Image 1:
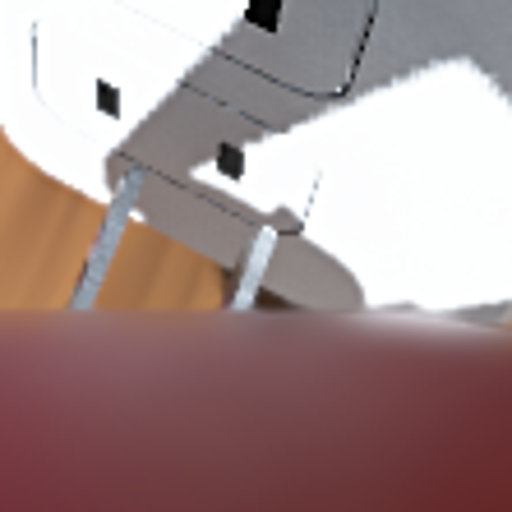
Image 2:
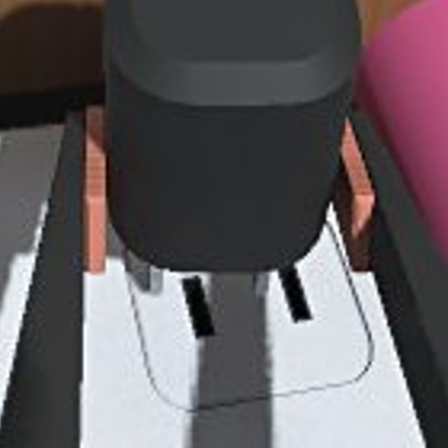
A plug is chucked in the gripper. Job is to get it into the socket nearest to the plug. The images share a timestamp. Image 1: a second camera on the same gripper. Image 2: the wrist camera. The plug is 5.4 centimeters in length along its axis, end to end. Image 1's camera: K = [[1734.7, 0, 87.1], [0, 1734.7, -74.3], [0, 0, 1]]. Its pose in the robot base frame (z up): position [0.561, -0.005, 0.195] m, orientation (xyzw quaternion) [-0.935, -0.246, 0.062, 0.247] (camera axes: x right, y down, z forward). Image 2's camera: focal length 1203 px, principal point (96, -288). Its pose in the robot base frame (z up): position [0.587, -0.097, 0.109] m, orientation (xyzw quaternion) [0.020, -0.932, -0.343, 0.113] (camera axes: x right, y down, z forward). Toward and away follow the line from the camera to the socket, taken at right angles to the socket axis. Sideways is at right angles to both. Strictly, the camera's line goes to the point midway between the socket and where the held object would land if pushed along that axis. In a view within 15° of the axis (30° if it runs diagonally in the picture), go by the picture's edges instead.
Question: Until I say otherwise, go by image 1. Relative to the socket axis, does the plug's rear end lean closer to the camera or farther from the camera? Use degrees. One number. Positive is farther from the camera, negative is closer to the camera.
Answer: 1
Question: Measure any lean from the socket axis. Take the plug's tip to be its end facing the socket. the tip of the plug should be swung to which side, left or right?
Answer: right
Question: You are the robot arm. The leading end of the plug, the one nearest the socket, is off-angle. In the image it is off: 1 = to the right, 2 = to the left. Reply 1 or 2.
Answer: 2
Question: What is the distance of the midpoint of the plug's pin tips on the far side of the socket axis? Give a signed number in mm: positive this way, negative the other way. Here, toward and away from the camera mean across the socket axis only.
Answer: 1.5
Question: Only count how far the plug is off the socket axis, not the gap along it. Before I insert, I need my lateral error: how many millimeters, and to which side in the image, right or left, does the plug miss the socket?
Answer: 5.6 mm, right
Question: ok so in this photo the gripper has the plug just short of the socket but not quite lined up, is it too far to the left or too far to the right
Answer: too far to the right
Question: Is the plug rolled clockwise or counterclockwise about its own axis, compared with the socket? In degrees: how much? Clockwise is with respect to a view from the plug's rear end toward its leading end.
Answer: Clockwise, 12°
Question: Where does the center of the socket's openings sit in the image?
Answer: (168, 131)
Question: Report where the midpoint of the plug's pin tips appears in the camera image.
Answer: (197, 205)
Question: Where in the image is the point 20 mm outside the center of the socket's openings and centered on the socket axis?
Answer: (58, 319)
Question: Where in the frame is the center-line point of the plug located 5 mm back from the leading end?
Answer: (177, 255)
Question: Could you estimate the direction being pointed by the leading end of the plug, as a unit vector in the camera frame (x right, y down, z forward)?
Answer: [0.38, -0.82, 0.42]
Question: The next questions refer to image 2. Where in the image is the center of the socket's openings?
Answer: (246, 298)
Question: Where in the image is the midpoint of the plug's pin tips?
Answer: (206, 271)
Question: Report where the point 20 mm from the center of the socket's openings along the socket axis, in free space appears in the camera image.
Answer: (280, 219)
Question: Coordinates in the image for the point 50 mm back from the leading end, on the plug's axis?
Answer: (230, 21)
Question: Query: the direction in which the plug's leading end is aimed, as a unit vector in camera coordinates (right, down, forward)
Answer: [0.01, 0.78, 0.63]
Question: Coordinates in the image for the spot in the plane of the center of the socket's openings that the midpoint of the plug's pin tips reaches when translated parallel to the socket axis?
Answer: (200, 287)
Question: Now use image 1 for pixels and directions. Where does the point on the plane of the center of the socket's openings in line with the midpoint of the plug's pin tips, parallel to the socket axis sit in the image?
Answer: (219, 167)
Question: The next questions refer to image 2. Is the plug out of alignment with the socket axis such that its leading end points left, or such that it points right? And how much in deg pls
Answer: Right, 7°
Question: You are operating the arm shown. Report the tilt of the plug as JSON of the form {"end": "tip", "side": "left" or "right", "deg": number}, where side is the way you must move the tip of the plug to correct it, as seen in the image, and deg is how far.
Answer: {"end": "tip", "side": "left", "deg": 7}
